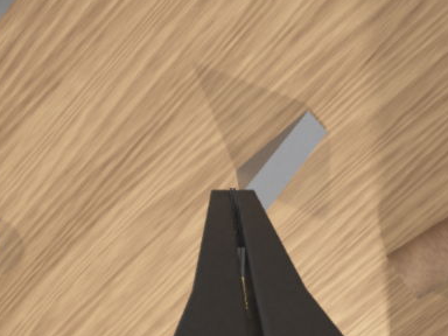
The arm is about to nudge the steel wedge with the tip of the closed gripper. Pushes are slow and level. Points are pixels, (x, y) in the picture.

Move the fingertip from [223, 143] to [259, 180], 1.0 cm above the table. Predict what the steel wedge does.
It slides, and turns counterclockwise by about 35° (seen from above).
